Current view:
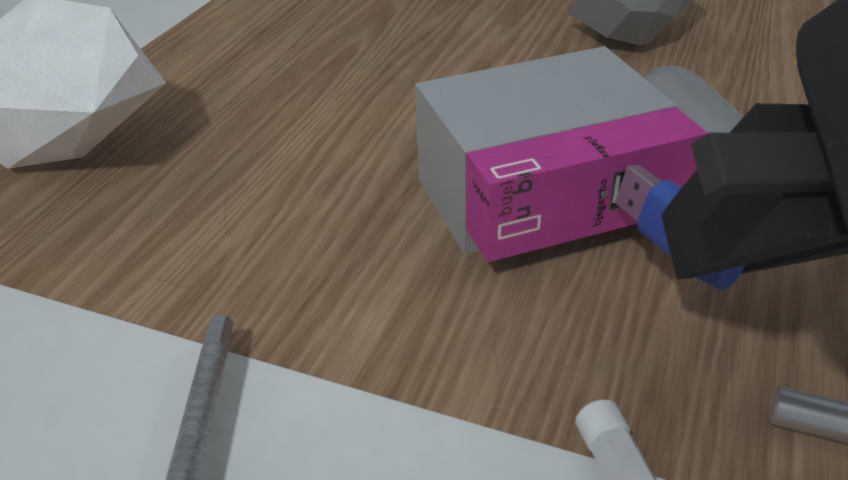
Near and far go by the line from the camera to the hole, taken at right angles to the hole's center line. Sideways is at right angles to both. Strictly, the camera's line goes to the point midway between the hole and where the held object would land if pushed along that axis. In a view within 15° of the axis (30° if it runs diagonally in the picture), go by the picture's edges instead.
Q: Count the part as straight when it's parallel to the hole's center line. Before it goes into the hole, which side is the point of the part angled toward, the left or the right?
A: It's angled toward the left.
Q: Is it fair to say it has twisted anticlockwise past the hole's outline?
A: No
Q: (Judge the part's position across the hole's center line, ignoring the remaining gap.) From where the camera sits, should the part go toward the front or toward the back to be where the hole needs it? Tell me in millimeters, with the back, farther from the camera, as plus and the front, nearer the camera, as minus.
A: +3.1 mm
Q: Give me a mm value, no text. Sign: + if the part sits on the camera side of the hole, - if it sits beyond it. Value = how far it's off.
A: 3.1
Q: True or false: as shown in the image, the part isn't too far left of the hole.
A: True
